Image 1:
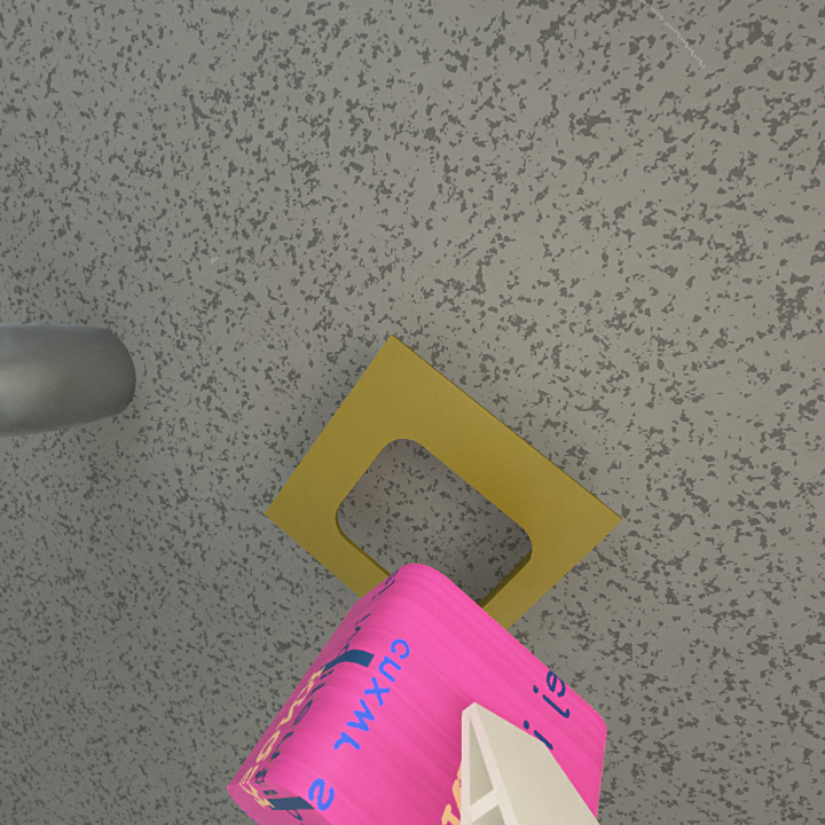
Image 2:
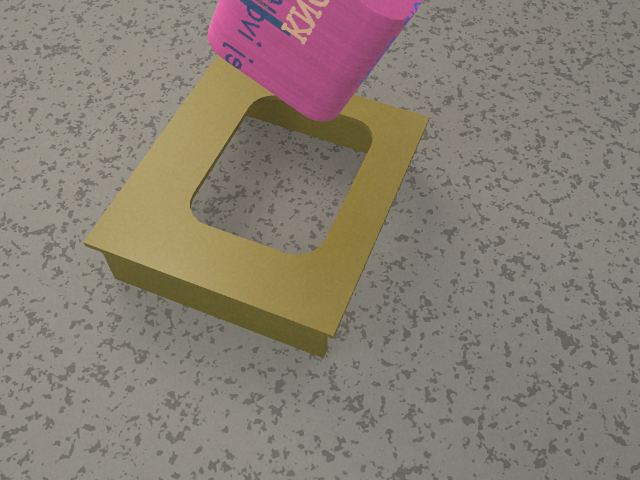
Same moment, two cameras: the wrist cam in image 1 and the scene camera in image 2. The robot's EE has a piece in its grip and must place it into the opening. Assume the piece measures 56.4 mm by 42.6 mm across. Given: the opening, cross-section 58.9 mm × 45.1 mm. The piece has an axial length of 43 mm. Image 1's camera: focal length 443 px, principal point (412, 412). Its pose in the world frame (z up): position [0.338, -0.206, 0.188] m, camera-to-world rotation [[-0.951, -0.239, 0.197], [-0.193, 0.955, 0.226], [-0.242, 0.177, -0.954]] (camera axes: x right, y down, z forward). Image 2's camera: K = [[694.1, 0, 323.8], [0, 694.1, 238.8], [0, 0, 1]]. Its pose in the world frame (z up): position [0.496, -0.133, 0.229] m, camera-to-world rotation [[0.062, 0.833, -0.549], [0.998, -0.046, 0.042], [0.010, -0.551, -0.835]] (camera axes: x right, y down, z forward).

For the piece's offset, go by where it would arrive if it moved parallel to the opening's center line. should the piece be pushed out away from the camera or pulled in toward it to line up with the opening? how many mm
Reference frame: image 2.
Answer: pulled in toward the camera, 19.7 mm
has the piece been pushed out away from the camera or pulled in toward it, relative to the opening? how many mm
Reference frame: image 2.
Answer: pushed out away from the camera, 19.7 mm
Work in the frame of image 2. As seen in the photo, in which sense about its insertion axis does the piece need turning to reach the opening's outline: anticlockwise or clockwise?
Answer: anticlockwise
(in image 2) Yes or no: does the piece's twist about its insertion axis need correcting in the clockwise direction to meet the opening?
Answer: No
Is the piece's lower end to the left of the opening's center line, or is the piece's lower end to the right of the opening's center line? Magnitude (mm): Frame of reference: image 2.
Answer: 8.7 mm right
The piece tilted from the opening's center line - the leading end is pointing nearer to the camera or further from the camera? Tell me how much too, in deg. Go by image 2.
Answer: 10 degrees further
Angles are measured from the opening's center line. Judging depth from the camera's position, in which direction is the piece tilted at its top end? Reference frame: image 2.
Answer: Toward the camera's position
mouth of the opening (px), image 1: (428, 533)
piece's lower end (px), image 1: (464, 665)
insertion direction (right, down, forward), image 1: [0.24, -0.18, 0.95]
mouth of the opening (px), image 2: (284, 168)
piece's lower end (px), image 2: (308, 26)
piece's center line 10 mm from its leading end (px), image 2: (321, 3)
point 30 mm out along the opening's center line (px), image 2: (280, 102)
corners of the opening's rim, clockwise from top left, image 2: (260, 89), (380, 126), (313, 262), (179, 215)
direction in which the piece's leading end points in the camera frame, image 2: [-0.38, 0.38, 0.84]
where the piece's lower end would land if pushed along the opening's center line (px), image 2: (309, 122)
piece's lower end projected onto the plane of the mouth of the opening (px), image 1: (480, 575)
